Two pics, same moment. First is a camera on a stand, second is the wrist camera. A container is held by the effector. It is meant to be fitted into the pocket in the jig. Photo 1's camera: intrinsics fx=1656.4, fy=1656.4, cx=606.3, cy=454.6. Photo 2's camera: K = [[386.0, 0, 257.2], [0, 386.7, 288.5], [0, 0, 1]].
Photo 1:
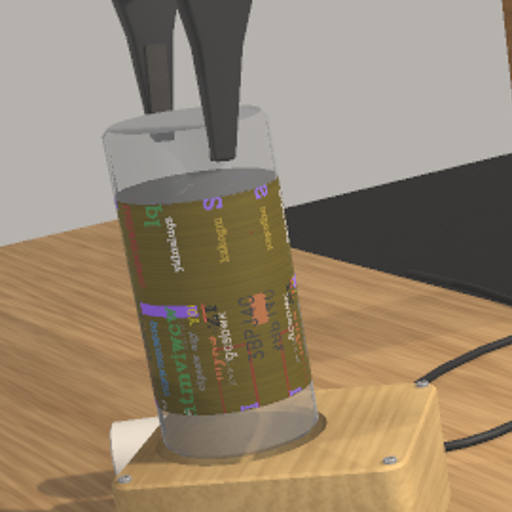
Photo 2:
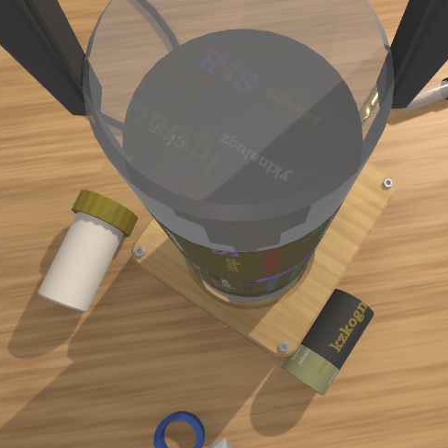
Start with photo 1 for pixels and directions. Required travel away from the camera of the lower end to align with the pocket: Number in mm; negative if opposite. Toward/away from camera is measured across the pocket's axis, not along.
0.0
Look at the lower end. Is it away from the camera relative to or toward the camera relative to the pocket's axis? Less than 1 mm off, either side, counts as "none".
none
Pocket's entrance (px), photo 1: (242, 433)
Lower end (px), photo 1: (242, 433)
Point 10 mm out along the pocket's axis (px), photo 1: (237, 407)
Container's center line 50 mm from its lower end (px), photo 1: (217, 298)
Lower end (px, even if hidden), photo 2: (249, 242)
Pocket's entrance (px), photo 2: (249, 243)
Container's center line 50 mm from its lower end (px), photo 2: (246, 201)
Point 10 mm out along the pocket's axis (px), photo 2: (249, 237)
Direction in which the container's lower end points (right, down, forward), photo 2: [0.00, 0.15, 0.99]
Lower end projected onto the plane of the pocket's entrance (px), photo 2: (249, 242)
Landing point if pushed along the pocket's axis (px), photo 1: (242, 433)
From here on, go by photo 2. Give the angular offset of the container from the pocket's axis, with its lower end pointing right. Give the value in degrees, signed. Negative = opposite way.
0
